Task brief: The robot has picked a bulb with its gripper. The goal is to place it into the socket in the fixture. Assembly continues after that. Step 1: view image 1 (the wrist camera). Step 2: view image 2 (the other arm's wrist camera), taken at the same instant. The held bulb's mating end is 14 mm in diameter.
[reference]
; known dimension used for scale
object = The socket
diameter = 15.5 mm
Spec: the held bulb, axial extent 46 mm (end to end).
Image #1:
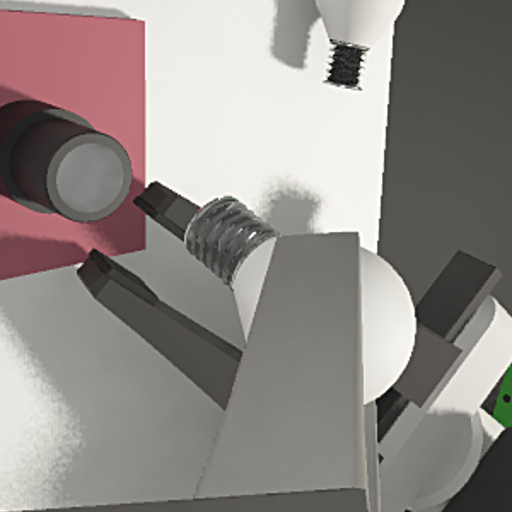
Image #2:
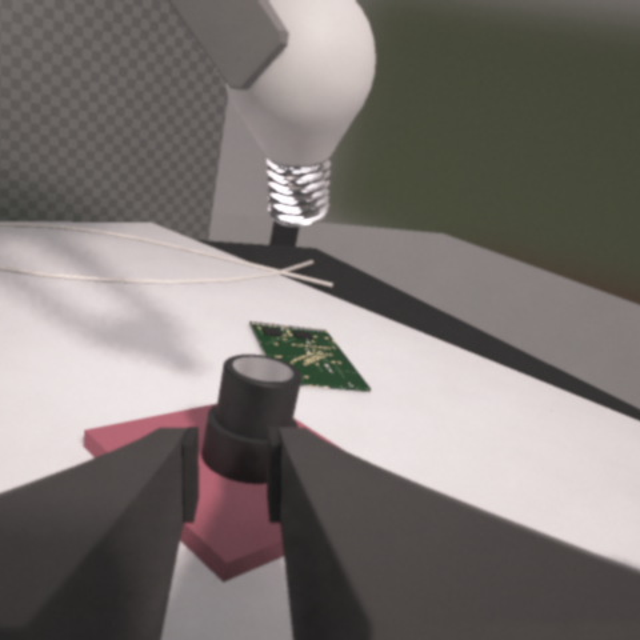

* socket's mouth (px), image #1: [91, 178]
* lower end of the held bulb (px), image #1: [211, 223]
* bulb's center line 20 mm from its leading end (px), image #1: [285, 286]
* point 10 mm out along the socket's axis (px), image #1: [117, 189]
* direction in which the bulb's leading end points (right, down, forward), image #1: [-0.75, -0.59, 0.31]
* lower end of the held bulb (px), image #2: [298, 213]
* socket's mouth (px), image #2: [263, 368]
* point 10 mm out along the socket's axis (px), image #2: [270, 331]
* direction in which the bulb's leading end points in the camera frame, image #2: [0.03, 0.75, 0.67]
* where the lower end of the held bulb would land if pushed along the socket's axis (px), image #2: [268, 370]
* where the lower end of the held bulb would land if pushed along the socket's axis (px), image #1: [97, 174]
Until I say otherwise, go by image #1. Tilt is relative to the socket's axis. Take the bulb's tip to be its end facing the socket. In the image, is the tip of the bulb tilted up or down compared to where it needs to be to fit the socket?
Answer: up
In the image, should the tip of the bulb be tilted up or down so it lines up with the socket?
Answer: down
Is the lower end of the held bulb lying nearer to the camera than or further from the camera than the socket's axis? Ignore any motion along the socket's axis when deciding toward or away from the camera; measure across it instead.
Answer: further
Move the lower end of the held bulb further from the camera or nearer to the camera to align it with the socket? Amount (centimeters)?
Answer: 0.09 cm nearer
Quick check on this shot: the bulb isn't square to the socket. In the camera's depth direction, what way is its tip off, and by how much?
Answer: Toward the camera, 15°
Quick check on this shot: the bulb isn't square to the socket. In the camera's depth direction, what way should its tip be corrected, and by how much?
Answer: Away from the camera, 15°
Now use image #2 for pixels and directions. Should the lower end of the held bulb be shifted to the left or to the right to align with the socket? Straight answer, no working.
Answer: left
